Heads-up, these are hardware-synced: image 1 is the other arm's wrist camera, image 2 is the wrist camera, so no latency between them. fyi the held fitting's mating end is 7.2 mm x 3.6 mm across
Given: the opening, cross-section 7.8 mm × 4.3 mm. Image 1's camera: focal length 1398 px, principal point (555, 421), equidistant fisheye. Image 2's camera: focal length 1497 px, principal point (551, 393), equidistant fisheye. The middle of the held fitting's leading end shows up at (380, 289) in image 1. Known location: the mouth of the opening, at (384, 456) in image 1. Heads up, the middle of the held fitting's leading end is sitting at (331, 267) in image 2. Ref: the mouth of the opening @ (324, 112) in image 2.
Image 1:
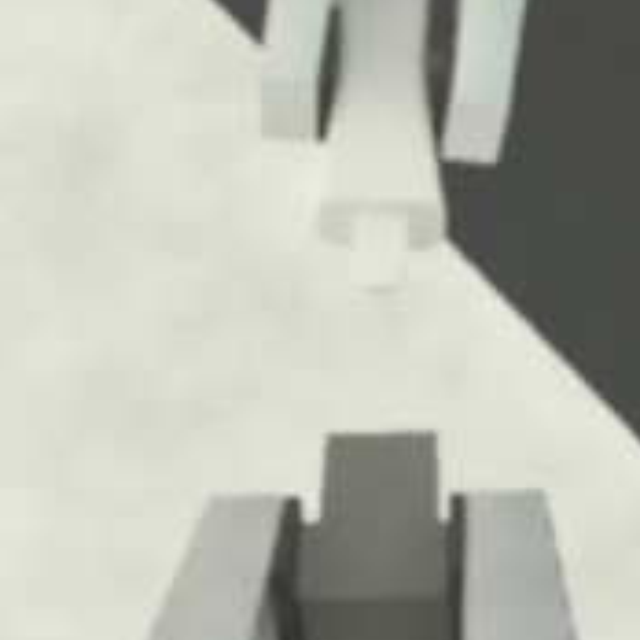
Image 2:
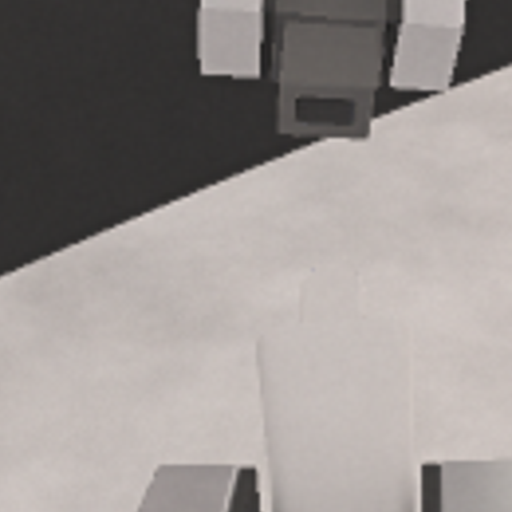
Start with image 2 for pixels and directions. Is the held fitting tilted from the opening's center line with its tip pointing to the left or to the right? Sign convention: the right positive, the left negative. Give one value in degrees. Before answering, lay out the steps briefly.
Tip at (331, 267)
30 mm back along its center line: (341, 466)
If it were straight, that would be at (327, 466)
The difference has a component of 14.0 px to the right
At about 9.67 px/mm, that's 14.0 / 9.67 = 1.4 mm
Its tail end leans asin(1.4 / 30) = 3° that way, so its tip points to the left
=> -3
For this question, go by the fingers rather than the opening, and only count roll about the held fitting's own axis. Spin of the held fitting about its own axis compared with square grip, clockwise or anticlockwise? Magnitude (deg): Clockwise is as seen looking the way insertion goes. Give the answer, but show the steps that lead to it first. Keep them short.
Across its tip, its midline runs from (317, 269) to (345, 266)
Square in the fingers, that would run from (317, 268) to (345, 266)
So it's rolled about 0°
=> 0°
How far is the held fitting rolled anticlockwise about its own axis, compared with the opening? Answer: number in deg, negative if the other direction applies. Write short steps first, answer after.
Across its tip, its midline runs from (317, 269) to (345, 266)
Matched to the opening, that would run from (317, 267) to (345, 268)
So it's rolled about 9° anticlockwise
=> 9
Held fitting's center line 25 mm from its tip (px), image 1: (380, 172)
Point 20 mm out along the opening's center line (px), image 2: (320, 211)
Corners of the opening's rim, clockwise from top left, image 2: (296, 97), (356, 101), (353, 127), (293, 123)
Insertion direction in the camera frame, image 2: [-0.09, -0.74, 0.67]
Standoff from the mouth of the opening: 29.2 mm
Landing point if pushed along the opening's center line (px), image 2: (336, 116)
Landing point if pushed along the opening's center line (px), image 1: (370, 460)
